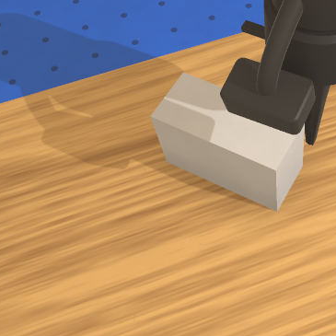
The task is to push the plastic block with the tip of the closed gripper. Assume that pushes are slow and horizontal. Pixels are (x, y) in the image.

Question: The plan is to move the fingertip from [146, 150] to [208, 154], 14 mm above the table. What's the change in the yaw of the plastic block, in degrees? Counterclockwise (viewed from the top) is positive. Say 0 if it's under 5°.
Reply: 0
